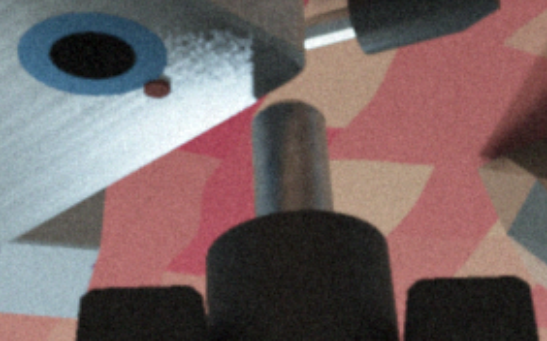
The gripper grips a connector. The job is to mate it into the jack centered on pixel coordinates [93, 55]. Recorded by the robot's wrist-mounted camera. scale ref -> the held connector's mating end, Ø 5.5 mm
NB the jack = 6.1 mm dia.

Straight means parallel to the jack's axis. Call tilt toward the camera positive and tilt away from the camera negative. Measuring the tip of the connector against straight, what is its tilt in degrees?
-2°
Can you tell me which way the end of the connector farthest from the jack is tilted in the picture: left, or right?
Right
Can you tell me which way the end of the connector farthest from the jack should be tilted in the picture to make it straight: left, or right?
Left
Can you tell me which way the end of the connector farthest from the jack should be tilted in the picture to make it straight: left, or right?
Left
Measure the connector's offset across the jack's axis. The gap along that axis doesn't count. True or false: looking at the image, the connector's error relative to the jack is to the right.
True
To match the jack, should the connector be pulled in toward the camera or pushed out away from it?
Pulled in
